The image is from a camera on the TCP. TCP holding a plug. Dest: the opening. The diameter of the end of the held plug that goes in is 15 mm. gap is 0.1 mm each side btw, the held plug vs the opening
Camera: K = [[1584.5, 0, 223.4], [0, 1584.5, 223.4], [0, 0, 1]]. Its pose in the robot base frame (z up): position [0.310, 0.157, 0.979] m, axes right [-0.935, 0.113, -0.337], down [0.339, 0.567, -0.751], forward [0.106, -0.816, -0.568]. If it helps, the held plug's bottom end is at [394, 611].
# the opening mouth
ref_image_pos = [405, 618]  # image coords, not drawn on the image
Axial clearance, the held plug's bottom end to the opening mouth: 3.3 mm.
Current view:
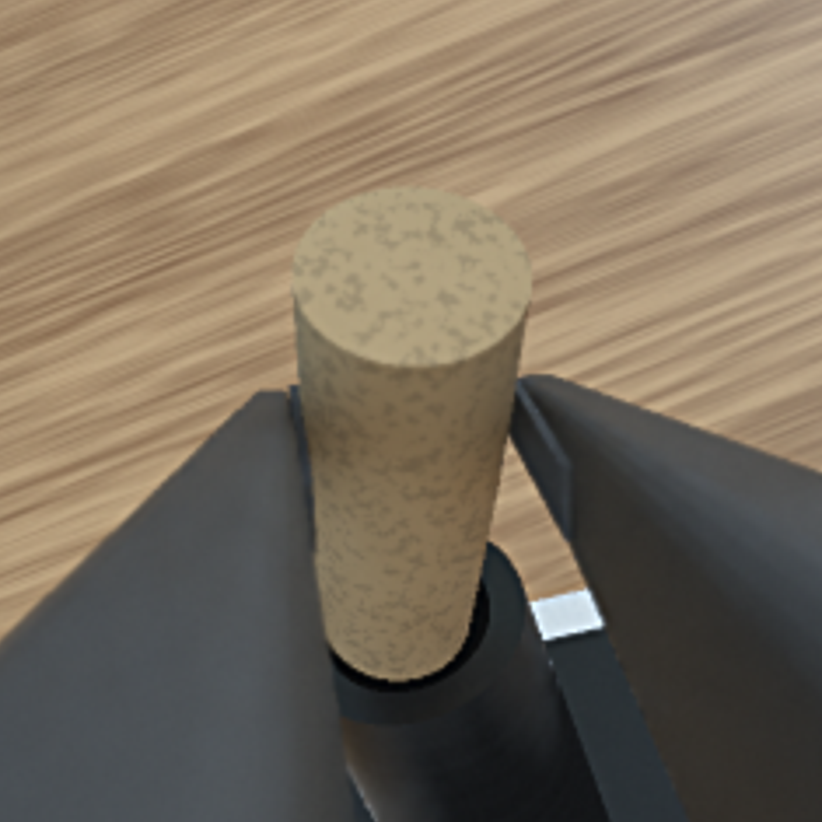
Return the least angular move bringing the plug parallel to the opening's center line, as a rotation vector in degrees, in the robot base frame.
[11, 15, 0]
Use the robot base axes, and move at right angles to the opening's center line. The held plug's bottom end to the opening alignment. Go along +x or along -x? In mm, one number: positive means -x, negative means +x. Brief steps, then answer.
Move right ≈ 0.6 mm, along [-0.99, -0.13, 0.00]
Move to the far side ≈ 1.6 mm, along [0.13, -0.99, 0.00]
x: 0.6 × -0.99 + 1.6 × 0.13 = -0.4 mm
=> +0.4
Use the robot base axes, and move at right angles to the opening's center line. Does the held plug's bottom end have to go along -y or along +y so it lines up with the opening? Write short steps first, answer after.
Move right ≈ 0.6 mm, along [-0.99, -0.13, 0.00]
Move to the far side ≈ 1.6 mm, along [0.13, -0.99, 0.00]
y: 0.6 × -0.13 + 1.6 × -0.99 = -1.7 mm
=> -y
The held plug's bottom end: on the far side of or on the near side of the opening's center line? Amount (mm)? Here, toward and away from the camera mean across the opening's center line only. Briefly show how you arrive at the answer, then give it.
Lower end at [394, 611], opening at [405, 618]
Gap along the axis ≈ 3.3 mm
Pushed straight in, it lands at [405, 635]
Its miss has a component of 14.4 px to the near side
Scale that way ≈ 9.03 px/mm
Offset = 14.4 / 9.03 = 1.6 mm
=> near side, 1.6 mm
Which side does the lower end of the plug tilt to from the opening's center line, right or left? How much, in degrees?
left, 13°
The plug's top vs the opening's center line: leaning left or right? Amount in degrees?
right, 13°
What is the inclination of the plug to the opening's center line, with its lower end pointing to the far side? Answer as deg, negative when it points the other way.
+14
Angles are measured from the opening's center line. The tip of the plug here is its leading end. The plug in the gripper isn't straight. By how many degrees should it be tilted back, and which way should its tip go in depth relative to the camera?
14°, tip toward the camera
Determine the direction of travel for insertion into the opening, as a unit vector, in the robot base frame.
[0.00, 0.00, -1.00]
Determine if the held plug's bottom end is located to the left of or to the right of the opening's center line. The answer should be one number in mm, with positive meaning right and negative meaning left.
-0.6
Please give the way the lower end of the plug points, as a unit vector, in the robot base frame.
[0.26, -0.20, -0.95]
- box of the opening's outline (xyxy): [324, 550, 490, 692]
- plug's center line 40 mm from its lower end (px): [409, 314]
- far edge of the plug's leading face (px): [371, 550]
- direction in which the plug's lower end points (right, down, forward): [0.05, 0.69, 0.73]
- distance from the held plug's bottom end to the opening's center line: 1.7 mm
